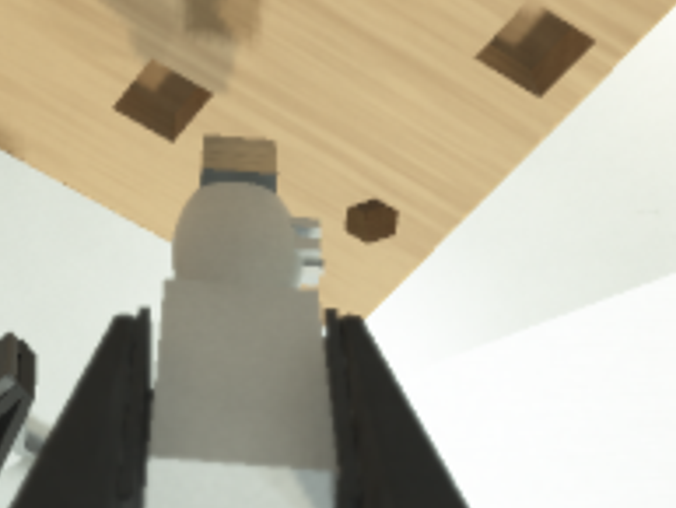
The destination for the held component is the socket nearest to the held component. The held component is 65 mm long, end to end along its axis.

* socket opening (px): (162, 101)
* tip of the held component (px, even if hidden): (236, 168)
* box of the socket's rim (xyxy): [111, 58, 213, 143]
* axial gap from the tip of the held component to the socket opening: 13 mm
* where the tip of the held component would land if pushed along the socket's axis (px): (237, 112)

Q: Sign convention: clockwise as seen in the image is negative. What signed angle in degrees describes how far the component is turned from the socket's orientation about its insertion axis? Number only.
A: 30

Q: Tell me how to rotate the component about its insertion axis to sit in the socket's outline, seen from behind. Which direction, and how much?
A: Clockwise, 30 degrees

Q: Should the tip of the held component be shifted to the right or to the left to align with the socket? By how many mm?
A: left, 11 mm

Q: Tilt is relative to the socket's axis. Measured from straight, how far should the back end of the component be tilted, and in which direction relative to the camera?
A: 11°, away from the camera

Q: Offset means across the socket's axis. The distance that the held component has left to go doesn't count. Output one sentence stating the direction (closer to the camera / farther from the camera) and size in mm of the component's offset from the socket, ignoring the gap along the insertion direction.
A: The component is 1 mm farther from the camera.
